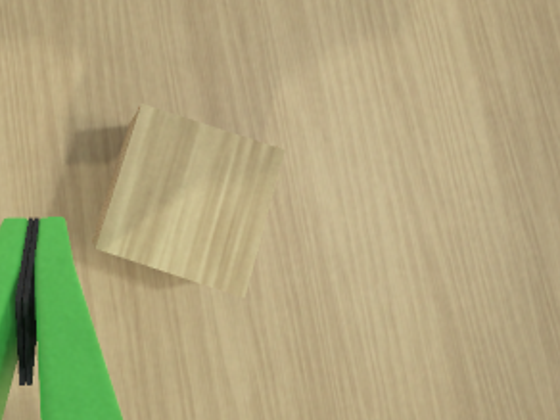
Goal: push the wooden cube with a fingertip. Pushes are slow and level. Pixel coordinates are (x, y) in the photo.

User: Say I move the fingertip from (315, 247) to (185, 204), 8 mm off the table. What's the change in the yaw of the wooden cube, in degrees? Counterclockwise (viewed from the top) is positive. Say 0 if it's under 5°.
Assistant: 0
